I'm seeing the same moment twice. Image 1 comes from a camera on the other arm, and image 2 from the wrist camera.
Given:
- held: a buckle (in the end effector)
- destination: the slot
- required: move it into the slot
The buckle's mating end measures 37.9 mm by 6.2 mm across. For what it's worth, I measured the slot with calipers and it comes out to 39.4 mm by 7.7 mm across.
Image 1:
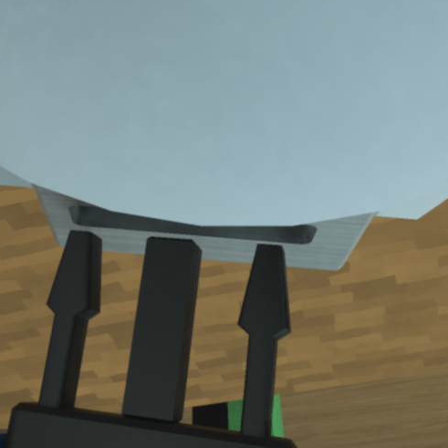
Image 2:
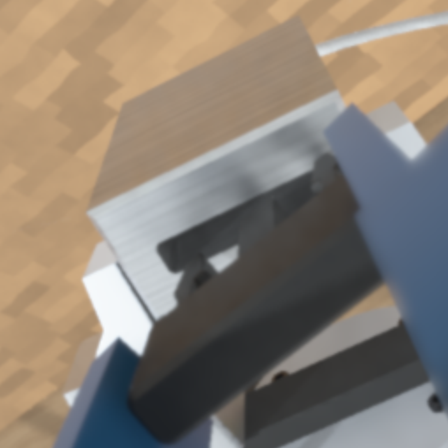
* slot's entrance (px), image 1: (191, 225)
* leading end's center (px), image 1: (175, 241)
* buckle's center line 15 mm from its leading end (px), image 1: (162, 338)
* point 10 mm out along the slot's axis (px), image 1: (186, 284)
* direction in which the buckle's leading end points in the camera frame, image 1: [0.12, -0.94, 0.31]
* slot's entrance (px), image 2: (253, 217)
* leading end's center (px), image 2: (266, 220)
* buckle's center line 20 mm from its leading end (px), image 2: (267, 254)
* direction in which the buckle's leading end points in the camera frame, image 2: [0.00, -0.14, 0.99]
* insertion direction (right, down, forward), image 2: [-0.06, -0.33, 0.94]
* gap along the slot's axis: 3 mm
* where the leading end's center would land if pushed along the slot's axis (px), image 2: (265, 212)
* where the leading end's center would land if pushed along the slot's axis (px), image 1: (177, 224)
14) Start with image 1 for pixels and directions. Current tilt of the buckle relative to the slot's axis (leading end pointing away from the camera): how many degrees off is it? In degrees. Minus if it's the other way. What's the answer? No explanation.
-12
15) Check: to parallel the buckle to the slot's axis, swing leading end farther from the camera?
yes
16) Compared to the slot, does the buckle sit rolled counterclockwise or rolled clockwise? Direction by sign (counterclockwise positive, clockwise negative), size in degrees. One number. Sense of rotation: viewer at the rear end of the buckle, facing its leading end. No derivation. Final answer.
+12
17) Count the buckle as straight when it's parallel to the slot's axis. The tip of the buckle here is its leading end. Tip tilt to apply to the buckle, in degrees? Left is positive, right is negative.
+2°
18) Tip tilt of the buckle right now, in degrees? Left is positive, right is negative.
-2°
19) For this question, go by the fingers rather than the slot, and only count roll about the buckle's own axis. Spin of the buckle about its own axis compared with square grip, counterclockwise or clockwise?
clockwise
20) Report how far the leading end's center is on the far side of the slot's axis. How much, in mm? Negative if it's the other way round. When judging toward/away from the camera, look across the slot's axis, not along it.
0
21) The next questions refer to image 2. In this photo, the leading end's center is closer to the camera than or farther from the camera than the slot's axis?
closer
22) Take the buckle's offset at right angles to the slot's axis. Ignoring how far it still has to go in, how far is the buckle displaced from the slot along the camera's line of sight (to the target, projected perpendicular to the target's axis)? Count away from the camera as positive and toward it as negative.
-1 mm
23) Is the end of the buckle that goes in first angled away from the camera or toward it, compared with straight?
away
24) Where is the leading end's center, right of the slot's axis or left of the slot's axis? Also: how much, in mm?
2 mm right
